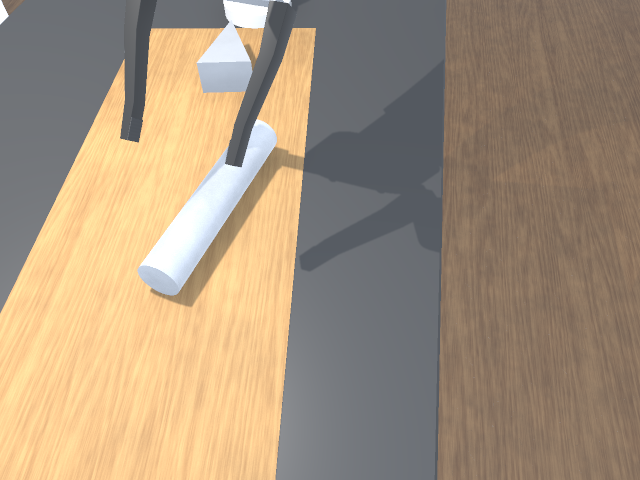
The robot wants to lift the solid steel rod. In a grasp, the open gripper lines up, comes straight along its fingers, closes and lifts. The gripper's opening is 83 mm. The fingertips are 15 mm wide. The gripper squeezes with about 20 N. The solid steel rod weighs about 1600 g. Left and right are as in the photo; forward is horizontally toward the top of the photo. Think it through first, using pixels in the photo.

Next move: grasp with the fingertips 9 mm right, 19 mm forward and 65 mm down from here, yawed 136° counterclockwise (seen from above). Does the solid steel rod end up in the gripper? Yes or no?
Open fingertips: (196, 166) and (225, 227)
Their height above the table: 30 mm
Way in: clear.
The fingers overlap it by 16 mm from their tips.
They meet a corner or a slope.
That's too steep for friction to hold.
Answer: No
